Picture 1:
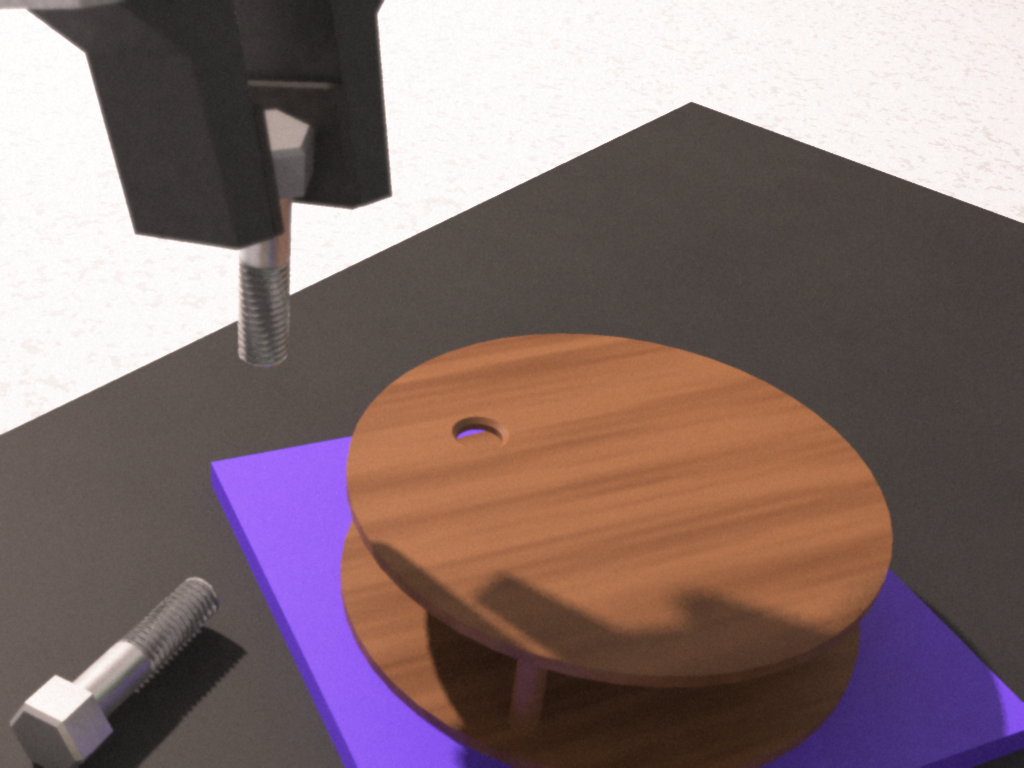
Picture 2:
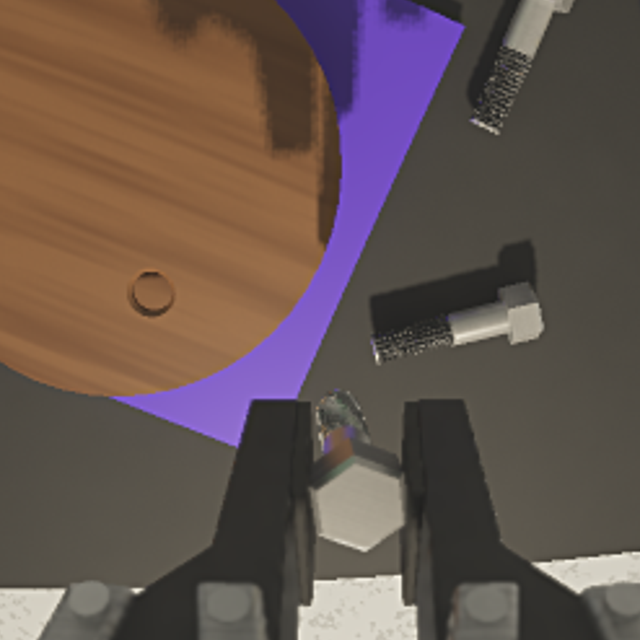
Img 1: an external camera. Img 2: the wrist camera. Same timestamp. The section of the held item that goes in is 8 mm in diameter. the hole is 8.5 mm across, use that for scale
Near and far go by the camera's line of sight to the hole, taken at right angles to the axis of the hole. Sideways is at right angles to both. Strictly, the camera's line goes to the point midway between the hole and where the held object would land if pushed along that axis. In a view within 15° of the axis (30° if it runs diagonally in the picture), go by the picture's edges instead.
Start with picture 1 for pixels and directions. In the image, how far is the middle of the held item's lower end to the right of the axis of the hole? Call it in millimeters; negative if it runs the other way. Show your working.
Leading end at (263, 353), hole at (480, 433)
Gap along the axis ≈ 25.1 mm
Pushed straight in, it lands at (261, 478)
Its miss has a component of 215.0 px to the left
Scale that way ≈ 5.75 px/mm
Offset = 215.0 / 5.75 = 37.4 mm
Answer: -37.4
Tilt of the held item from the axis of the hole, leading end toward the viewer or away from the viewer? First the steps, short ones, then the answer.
If it were straight, the held item would be seen about 57° from end-on
It's seen about 52° from end-on
Its rear end leans 57 - 52 = 5° toward the viewer, so its leading end points away from the viewer
Answer: away
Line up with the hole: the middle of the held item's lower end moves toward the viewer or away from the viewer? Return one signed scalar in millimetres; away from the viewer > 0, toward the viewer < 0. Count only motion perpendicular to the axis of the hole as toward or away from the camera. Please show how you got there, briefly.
Picture 1: leading end at (263, 353), hole at (480, 433)
Picture 2: leading end at (338, 410), hole at (150, 292)
Let g be the gap along the axis, d the offset away from picture 1's camera, and s the offset to the right in picture 1
s ≈ -37.4 mm
In picture 1 it looks 8.5 mm out along the axis: 0.82 g + 0.58 d + 0.05 s = 8.5
In picture 2 it looks -5.4 mm out along the axis: 0.33 g + 0.94 d - 0.07 s = -5.4
Solving: g = 24.9 mm, d = -17.3 mm
Answer: +17.3
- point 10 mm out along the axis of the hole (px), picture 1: (485, 387)
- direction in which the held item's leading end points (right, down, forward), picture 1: [-0.12, 0.77, 0.63]
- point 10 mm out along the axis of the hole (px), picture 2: (139, 306)
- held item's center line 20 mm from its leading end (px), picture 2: (347, 451)
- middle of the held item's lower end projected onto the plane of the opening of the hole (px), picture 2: (337, 362)
